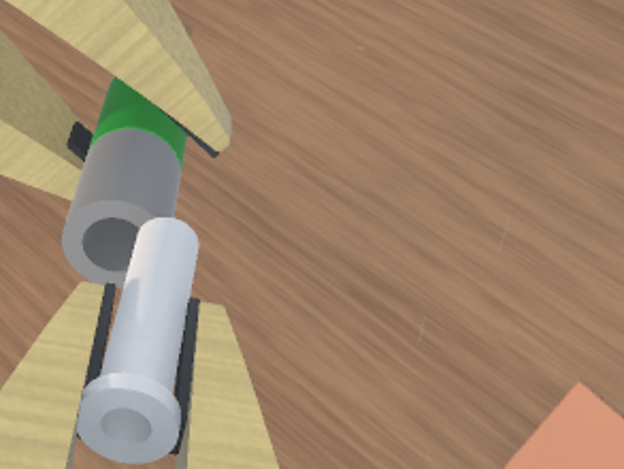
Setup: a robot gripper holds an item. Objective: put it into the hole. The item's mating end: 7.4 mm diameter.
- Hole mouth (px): (115, 245)
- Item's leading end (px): (167, 242)
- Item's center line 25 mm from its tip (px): (132, 399)
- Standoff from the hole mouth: 0.3 mm
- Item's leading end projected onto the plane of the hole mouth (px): (168, 240)
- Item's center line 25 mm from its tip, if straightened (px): (142, 395)

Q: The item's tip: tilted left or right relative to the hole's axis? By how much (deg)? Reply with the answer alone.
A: Right, 2 degrees

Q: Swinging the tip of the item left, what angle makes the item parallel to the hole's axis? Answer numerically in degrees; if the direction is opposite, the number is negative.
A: 2

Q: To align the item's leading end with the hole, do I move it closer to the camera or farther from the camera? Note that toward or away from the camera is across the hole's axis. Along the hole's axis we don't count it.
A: Farther

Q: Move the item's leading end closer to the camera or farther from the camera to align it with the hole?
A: Farther

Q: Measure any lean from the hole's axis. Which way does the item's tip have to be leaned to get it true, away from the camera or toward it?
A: Away

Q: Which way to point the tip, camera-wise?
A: Away from the camera.
